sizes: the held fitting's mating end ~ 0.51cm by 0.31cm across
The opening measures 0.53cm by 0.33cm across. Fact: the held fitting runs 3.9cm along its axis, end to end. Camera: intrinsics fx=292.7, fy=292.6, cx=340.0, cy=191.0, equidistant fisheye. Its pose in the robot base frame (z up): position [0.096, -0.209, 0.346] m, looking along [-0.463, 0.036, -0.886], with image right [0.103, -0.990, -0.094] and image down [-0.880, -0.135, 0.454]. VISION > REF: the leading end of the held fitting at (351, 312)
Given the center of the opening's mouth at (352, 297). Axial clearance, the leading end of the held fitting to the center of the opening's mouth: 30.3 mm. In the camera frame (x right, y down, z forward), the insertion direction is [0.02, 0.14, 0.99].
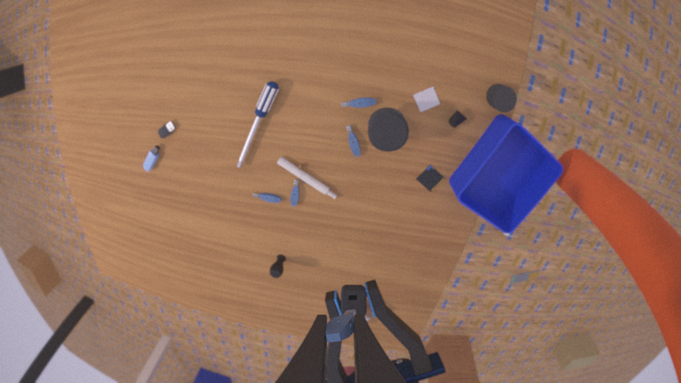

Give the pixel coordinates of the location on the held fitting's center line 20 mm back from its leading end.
(343, 323)
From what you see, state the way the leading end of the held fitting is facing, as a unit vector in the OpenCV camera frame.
[0.21, 0.13, 0.97]
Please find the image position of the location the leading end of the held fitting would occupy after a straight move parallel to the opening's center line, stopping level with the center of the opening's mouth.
(350, 299)
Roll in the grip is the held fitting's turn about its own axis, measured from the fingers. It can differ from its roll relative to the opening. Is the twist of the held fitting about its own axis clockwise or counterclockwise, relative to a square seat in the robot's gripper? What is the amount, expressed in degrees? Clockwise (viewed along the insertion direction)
Hard to tell from this view: somewhere between 2.0° clockwise and 28.0° counterclockwise. A closer look or another angle would help.
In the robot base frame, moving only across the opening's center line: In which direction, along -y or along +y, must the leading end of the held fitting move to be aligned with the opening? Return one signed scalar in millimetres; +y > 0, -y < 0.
-1
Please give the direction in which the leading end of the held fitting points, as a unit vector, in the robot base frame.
[-0.54, -0.19, -0.82]
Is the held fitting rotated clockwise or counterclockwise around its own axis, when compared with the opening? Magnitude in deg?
Unclear from this view: probably between 2.0° clockwise and 29.0° counterclockwise. I'd look again from closer, or from another side.
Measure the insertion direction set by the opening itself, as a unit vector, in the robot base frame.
[-0.58, 0.00, -0.81]
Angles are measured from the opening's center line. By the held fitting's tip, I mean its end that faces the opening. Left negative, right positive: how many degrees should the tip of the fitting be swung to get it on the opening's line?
-11.3°
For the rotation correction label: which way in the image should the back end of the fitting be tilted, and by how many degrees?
Right, 11.3°
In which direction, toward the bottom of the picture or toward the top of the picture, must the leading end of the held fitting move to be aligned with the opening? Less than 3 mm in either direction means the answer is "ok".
ok
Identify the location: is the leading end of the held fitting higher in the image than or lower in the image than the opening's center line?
lower
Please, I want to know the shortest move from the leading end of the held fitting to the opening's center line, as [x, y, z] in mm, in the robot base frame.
[1.3, -1.5, -0.9]
